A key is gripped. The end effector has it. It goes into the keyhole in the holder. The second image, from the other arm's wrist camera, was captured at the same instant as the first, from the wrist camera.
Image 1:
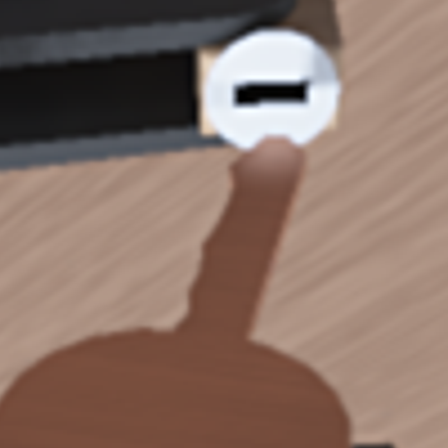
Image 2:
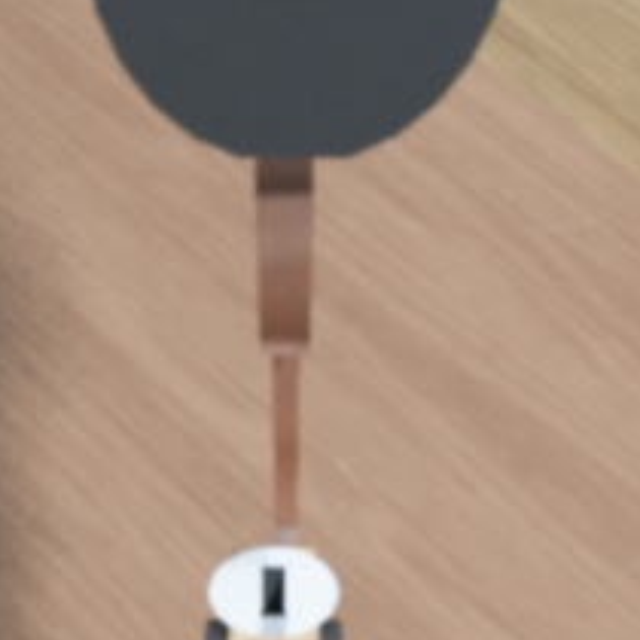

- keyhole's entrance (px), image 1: [271, 93]
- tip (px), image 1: [276, 143]
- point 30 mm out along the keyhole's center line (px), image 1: [294, 275]
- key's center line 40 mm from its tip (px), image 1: [182, 408]
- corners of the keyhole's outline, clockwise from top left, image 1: [233, 81], [310, 78], [309, 104], [233, 107]
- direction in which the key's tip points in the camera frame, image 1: [0.25, -0.70, 0.67]
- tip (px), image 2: [286, 537]
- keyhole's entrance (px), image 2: [273, 591]
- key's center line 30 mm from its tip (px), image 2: [285, 302]
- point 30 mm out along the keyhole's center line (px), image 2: [273, 323]
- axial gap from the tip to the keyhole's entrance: 7.1 mm
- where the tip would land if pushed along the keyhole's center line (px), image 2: [285, 590]
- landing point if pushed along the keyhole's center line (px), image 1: [271, 104]
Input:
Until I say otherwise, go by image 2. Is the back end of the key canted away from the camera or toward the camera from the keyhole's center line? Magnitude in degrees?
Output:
toward, 14°
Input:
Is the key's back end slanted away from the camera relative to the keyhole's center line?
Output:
no
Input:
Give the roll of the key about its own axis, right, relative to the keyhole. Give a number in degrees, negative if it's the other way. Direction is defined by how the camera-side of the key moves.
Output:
-1
